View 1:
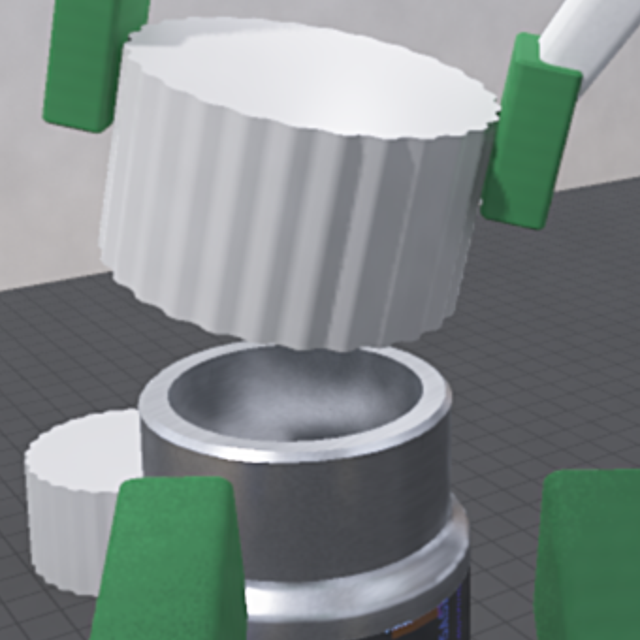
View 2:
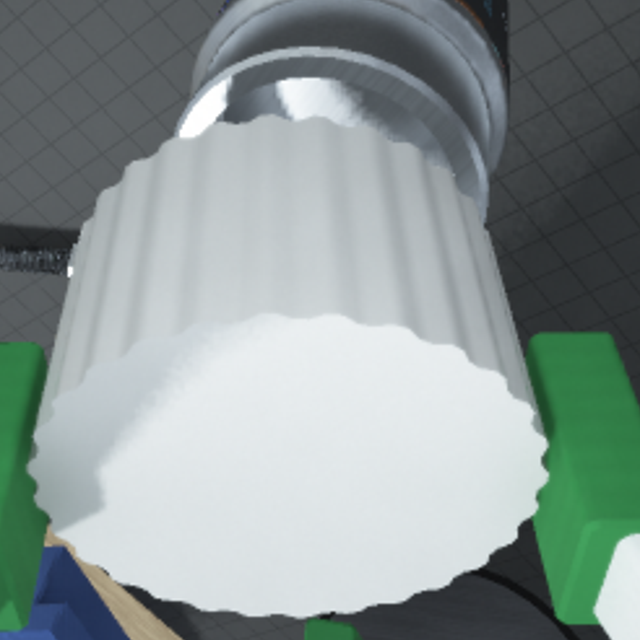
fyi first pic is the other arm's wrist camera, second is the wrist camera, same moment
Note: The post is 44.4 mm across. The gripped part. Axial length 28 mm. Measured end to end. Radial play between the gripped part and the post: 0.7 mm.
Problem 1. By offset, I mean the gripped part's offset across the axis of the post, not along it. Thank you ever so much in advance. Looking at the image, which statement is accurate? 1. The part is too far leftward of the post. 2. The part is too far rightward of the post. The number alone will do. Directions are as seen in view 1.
1

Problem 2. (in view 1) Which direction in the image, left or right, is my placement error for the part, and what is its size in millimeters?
Left, 1.8 mm

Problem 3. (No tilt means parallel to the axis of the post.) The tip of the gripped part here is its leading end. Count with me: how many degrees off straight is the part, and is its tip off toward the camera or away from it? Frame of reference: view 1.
7.5 degrees, away from the camera.

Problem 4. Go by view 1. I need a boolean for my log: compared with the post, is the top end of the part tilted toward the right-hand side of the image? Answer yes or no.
yes

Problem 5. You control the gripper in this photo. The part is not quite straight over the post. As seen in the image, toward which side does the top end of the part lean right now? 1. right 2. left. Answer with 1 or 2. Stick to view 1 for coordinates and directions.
1

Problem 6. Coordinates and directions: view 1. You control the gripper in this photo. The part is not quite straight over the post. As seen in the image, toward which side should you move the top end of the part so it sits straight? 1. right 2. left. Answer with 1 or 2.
2
